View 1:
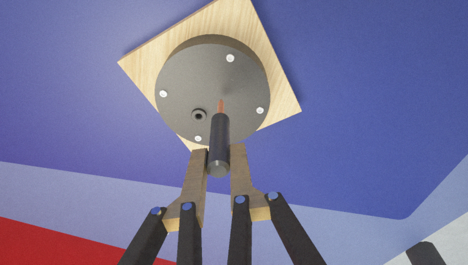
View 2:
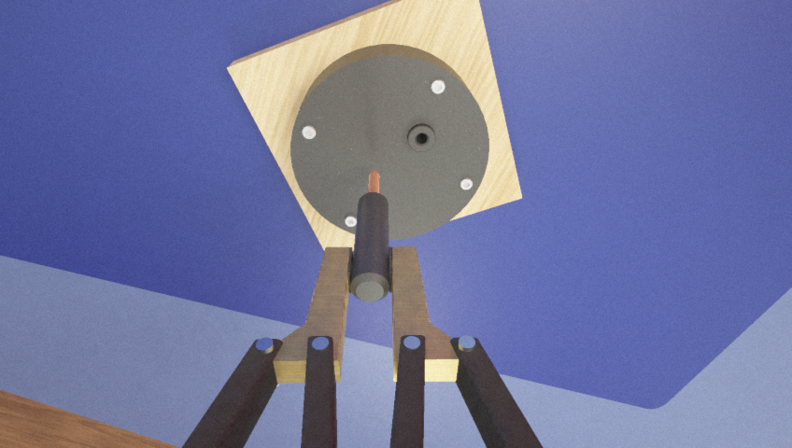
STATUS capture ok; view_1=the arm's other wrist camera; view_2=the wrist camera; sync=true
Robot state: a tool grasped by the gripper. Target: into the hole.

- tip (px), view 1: (221, 99)
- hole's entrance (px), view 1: (198, 116)
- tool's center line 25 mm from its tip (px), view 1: (220, 114)
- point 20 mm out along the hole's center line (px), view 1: (195, 129)
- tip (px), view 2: (374, 169)
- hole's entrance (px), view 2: (421, 139)
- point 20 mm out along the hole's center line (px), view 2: (426, 156)
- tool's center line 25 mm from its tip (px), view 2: (373, 194)
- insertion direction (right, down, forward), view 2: [-0.05, -0.54, 0.84]
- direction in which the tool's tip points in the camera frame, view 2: [-0.02, -0.56, 0.83]
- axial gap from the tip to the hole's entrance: 1.4 mm
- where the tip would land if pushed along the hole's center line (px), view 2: (374, 167)
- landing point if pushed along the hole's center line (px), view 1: (221, 98)

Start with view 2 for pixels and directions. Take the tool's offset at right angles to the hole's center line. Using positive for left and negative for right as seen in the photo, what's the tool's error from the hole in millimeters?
+25.0 mm

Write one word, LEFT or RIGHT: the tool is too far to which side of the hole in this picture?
LEFT

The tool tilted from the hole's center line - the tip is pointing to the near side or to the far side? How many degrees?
near side, 1°

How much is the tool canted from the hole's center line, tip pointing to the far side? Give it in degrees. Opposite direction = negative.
-1

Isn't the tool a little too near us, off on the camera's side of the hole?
No

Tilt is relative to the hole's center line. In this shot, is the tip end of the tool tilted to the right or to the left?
It's tilted to the right.

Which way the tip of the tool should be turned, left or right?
It should be turned to the left.

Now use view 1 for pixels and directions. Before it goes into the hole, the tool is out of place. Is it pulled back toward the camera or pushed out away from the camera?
Pulled back

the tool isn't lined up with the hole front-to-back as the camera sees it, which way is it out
forward, toward the camera
